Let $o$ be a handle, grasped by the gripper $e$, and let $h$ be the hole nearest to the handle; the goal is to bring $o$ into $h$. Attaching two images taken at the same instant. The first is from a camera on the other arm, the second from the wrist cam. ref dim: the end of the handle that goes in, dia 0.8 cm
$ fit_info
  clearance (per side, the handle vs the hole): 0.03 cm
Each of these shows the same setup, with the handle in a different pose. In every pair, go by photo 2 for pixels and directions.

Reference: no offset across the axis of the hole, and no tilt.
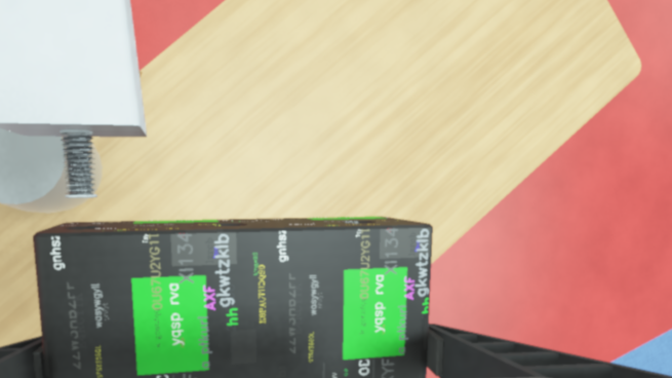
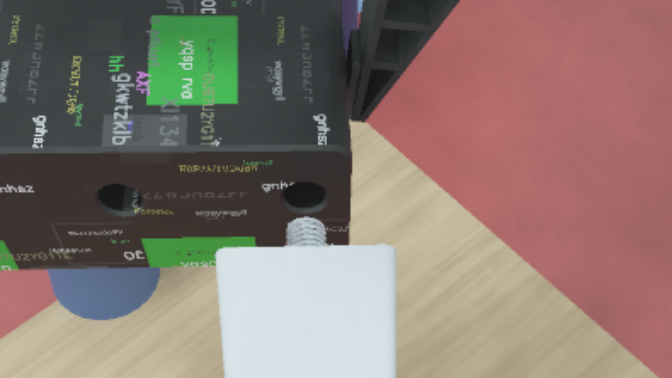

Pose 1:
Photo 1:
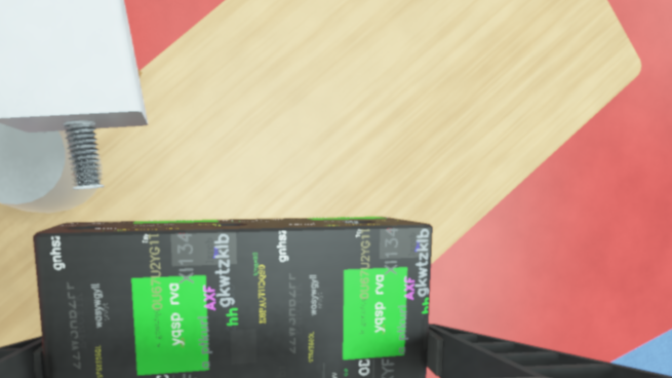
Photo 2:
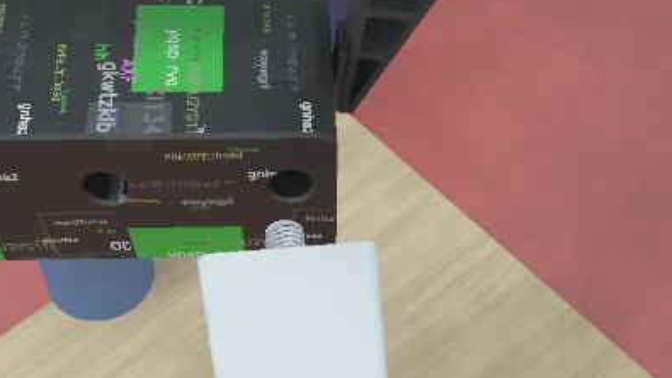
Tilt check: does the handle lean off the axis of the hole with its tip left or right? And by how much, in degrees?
4° left
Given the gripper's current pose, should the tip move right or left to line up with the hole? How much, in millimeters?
2 mm right
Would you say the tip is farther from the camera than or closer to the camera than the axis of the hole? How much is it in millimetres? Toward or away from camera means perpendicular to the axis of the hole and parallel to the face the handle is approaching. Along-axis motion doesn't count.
2 mm farther

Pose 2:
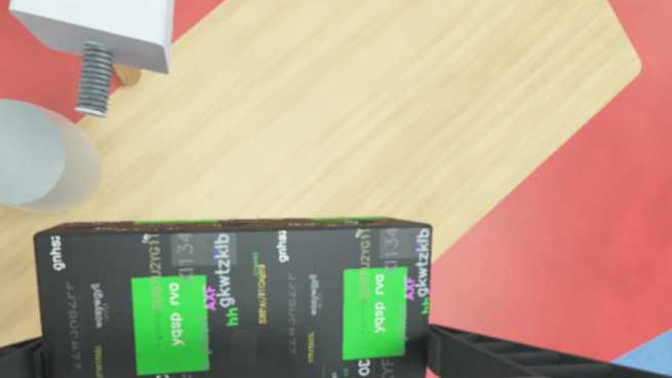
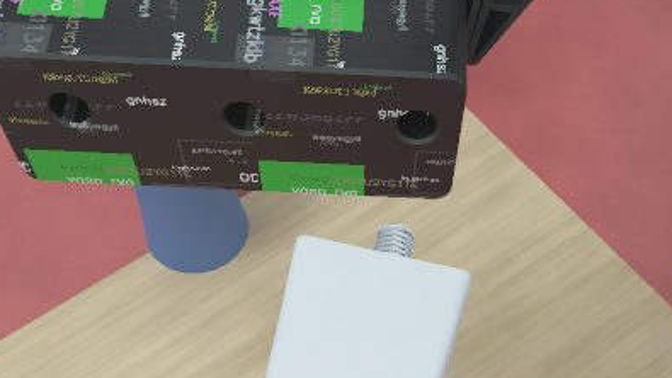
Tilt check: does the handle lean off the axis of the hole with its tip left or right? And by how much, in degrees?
11° right
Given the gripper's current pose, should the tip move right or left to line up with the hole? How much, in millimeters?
4 mm right
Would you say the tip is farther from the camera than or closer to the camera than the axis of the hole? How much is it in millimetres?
0 mm
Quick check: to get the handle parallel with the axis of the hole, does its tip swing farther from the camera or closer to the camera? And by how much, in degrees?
0°

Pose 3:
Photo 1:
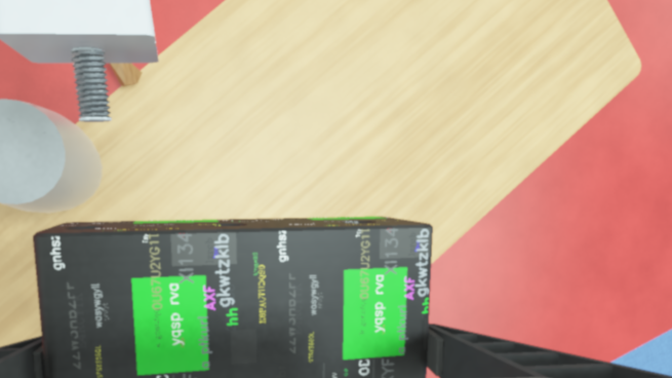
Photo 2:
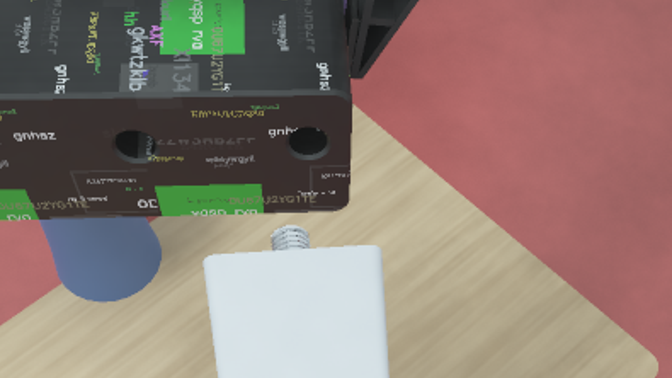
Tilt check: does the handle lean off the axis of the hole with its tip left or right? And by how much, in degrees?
2° left
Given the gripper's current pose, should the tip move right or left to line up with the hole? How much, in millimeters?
5 mm right
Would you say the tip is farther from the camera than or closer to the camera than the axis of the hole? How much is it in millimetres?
2 mm closer
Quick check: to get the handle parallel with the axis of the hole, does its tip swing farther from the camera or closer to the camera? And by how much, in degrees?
2° closer
